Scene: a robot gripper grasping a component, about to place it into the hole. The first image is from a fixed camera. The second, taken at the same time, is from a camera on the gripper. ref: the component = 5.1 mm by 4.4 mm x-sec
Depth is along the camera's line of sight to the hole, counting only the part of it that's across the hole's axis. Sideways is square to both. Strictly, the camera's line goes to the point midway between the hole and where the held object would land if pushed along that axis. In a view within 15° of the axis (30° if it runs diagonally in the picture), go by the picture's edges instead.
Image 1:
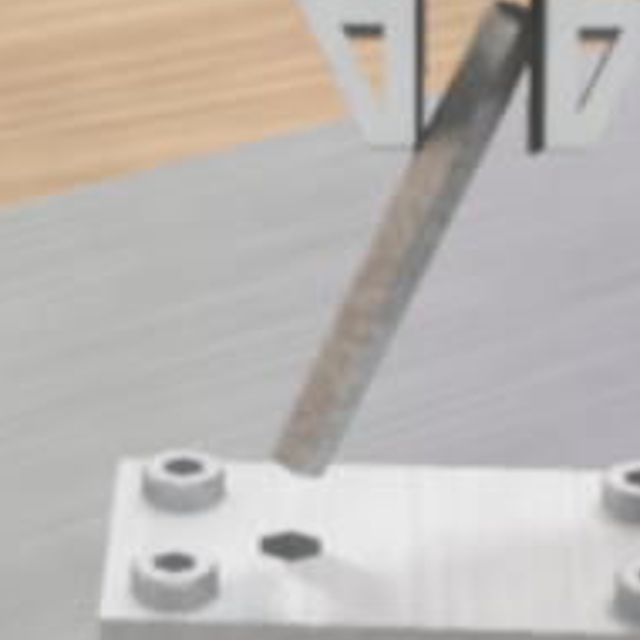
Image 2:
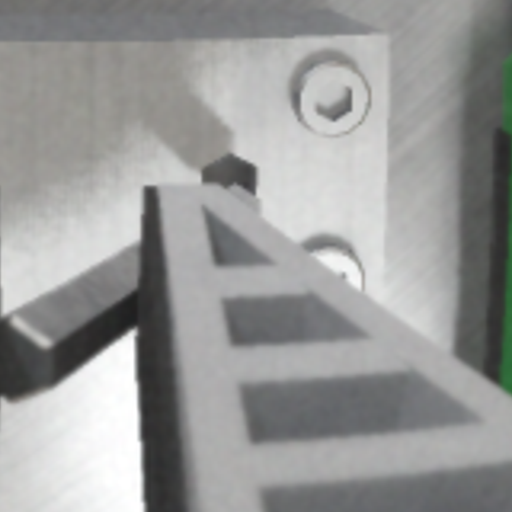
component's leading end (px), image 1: x=295, y=462
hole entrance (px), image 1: x=290, y=546
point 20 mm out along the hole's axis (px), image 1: x=291, y=313
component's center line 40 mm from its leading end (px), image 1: x=506, y=36
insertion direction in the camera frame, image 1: [0.03, 0.96, 0.29]
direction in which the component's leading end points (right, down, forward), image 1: [-0.35, 0.86, 0.38]
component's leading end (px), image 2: x=235, y=212
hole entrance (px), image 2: x=229, y=182
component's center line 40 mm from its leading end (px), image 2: x=28, y=350
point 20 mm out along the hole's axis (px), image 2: x=265, y=246
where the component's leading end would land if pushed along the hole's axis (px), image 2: x=224, y=192
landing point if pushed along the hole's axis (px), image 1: x=295, y=541
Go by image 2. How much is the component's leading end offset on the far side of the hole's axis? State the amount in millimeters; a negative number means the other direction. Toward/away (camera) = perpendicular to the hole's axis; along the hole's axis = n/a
1
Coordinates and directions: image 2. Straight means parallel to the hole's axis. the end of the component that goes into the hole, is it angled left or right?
right
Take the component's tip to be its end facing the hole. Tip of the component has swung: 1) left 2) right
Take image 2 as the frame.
2
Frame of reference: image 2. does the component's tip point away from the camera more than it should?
yes
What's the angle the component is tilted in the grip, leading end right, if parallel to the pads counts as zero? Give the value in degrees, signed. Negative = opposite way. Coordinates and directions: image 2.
23
